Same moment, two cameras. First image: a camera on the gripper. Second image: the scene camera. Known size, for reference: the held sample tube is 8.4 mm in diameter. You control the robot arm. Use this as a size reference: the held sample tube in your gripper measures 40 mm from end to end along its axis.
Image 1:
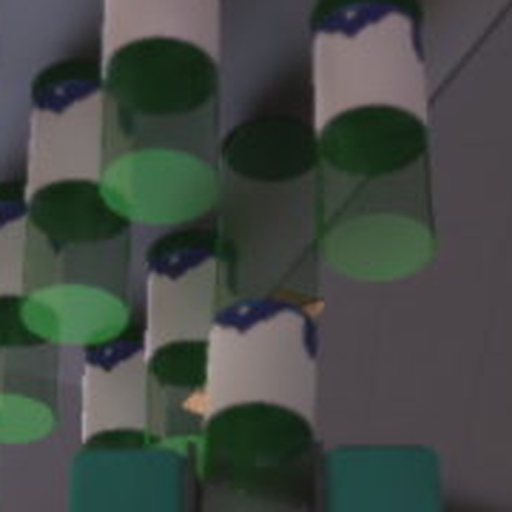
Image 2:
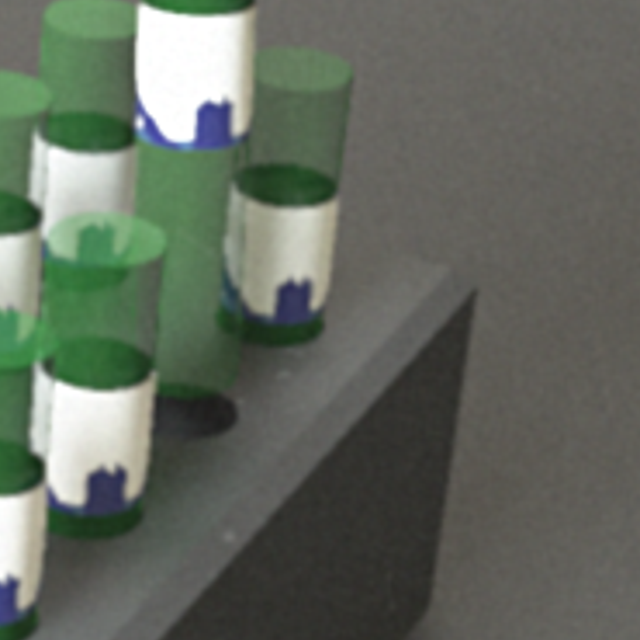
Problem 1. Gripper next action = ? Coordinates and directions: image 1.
Swing the held sample tube's back end 3° to the right and 6° further from the camera, pivoting on its tip. Move the held sample tube 2 mm further from the camera. Then slide it straight in.
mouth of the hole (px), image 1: (271, 149)
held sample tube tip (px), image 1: (273, 150)
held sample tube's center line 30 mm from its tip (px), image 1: (258, 435)
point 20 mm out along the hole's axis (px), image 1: (275, 343)
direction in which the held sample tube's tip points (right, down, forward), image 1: [0.05, -0.84, 0.53]
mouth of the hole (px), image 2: (181, 410)
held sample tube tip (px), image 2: (184, 378)
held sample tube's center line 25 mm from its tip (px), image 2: (195, 65)
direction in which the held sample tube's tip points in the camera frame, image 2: [0.00, 0.90, 0.44]
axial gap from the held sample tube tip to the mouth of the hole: 2 mm
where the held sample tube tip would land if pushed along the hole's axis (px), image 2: (182, 398)
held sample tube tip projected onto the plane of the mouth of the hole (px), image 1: (273, 134)

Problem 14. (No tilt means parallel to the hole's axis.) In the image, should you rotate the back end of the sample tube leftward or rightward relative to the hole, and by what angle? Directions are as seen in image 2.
Rightward, 3°

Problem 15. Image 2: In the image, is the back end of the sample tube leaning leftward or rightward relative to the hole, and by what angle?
Leftward, 3°
